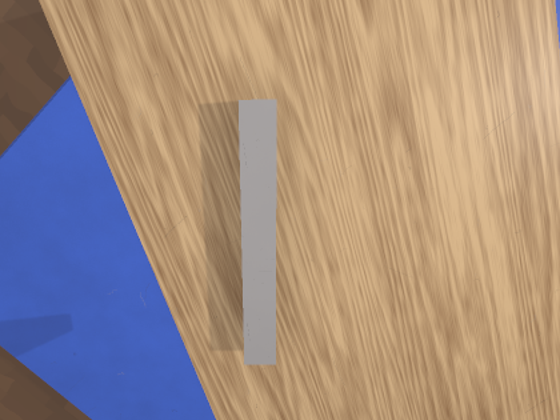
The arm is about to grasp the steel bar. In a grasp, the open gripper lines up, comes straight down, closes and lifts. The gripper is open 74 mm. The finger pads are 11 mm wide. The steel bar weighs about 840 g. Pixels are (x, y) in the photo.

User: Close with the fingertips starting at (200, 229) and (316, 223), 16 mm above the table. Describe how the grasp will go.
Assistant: It's held firmly, and lifts cleanly.
